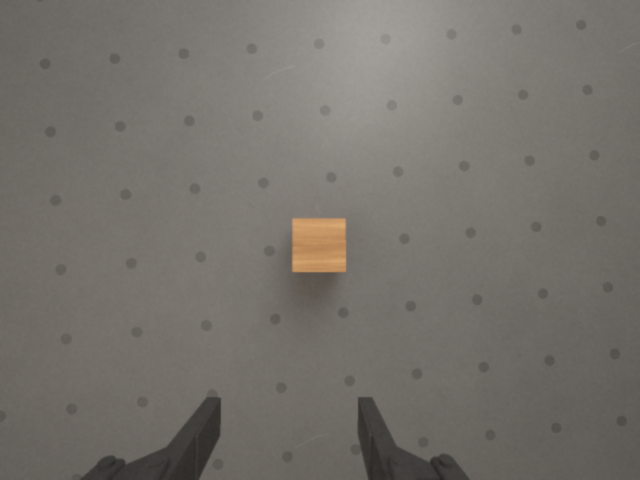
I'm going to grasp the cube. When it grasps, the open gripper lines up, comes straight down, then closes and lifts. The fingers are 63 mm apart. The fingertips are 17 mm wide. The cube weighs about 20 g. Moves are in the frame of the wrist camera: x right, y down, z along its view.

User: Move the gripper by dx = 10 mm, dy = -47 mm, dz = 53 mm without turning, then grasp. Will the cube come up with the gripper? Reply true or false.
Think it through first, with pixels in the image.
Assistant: Open fingertips: (264, 293) and (361, 293)
Their height above the table: 18 mm
Way in: clear.
Between the pads: nothing. They close 6 mm to the side of it.
Answer: false

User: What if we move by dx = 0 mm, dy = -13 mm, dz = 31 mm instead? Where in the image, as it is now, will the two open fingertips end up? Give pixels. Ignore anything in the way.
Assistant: (240, 359) and (350, 359)

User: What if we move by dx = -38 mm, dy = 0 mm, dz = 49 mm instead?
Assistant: (188, 367) and (288, 368)
